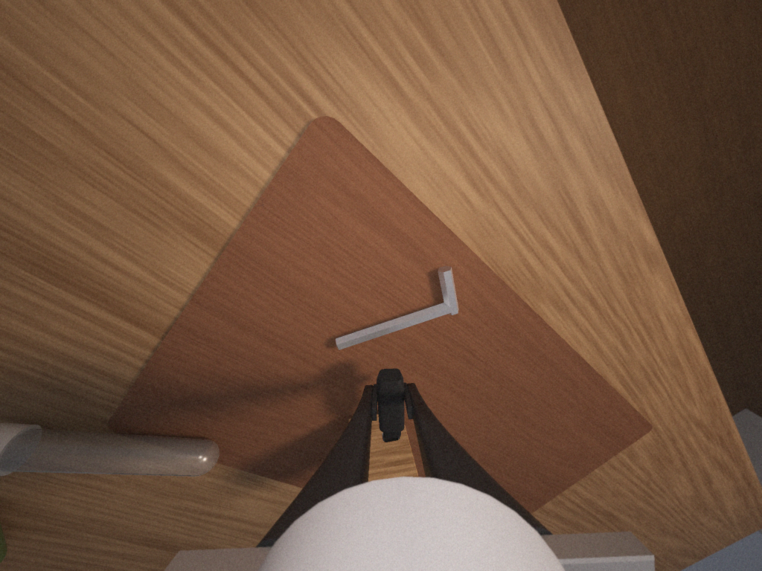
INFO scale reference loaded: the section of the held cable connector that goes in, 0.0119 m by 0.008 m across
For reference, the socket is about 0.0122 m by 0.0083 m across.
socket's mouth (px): [390, 435]
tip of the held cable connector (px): [391, 432]
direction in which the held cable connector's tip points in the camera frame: [0.04, 0.91, 0.42]
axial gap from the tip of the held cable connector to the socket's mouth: 9 mm
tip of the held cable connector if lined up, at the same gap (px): [390, 427]
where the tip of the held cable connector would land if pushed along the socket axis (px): [392, 441]
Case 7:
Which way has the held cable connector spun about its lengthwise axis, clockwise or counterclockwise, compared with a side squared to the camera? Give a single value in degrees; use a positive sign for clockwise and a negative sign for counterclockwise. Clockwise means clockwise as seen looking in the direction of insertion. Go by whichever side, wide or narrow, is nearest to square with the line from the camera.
-1.3
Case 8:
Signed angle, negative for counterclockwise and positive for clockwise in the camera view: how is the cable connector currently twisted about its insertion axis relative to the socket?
8.1°
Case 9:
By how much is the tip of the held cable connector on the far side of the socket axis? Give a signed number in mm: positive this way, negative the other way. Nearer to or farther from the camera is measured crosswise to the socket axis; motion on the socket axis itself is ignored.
-4
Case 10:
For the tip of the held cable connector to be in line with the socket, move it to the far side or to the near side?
far side
